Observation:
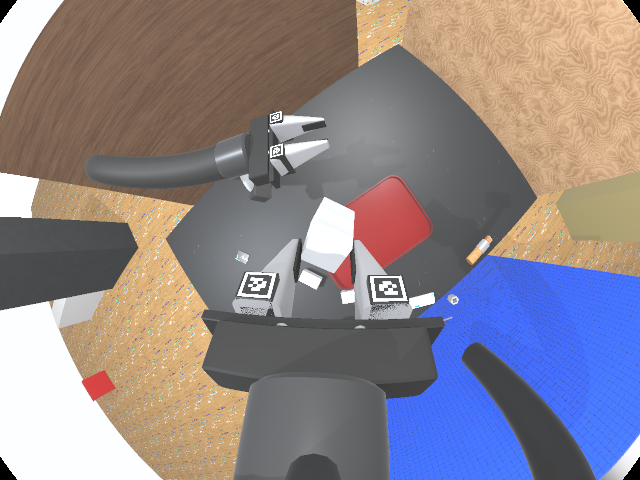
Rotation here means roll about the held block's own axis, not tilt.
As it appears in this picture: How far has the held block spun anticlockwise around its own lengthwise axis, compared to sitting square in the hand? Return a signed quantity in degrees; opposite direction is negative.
-25.4
